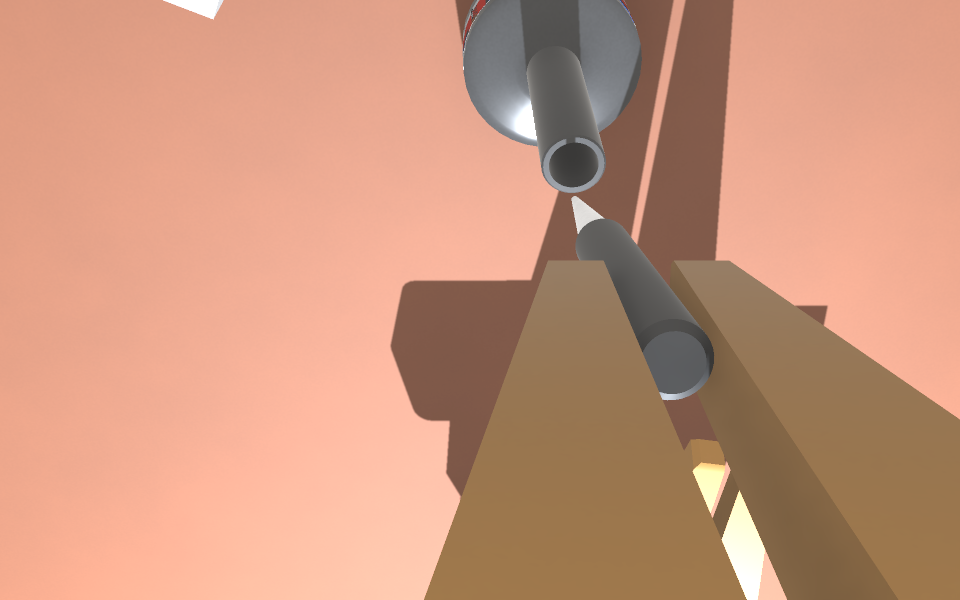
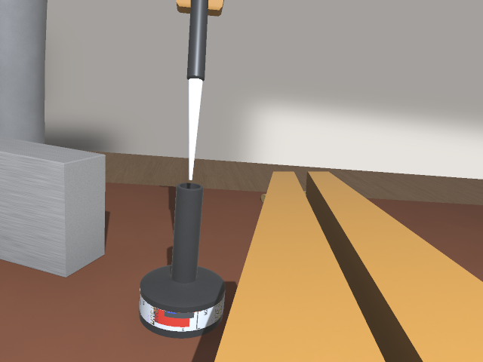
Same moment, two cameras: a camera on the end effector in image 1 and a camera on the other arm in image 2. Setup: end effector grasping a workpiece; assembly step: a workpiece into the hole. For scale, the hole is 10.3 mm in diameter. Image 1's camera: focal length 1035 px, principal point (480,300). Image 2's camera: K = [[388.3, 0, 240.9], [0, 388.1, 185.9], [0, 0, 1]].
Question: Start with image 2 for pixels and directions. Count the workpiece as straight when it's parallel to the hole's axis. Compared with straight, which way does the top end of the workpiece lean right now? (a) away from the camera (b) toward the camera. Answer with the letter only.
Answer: a
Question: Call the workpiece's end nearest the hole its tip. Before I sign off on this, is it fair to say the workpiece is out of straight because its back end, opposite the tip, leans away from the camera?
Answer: Yes
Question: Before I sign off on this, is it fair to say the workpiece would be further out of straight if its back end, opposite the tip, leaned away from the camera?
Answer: Yes
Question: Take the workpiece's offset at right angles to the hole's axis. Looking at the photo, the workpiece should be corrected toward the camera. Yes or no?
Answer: No
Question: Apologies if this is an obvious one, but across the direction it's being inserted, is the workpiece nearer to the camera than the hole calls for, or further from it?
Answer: nearer
